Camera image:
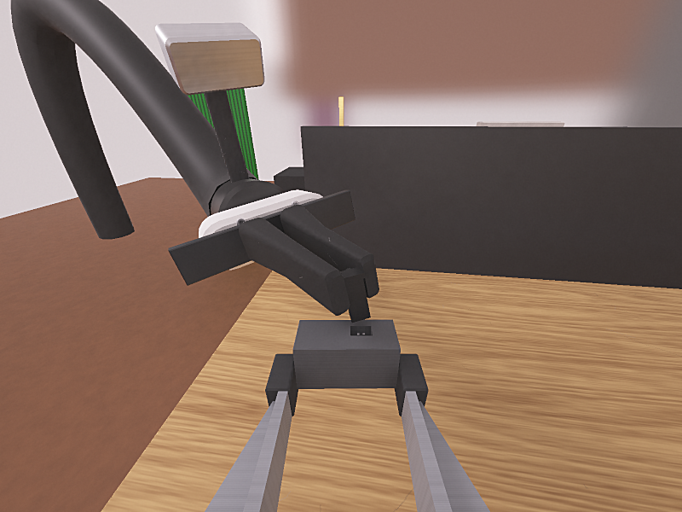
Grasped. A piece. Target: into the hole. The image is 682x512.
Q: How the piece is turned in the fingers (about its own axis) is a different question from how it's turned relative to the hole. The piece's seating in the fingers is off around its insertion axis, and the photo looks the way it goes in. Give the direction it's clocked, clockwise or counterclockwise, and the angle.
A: clockwise, 21°
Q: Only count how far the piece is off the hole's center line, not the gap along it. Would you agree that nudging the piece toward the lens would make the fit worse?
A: No
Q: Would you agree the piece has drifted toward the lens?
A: No
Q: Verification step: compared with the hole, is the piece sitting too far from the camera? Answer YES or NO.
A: YES
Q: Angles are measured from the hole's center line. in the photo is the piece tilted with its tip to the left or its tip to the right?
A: right
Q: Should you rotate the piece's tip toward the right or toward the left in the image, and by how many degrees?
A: Toward the left, 11°
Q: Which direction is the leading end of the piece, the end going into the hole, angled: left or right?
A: right
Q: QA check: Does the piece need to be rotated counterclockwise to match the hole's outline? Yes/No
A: No
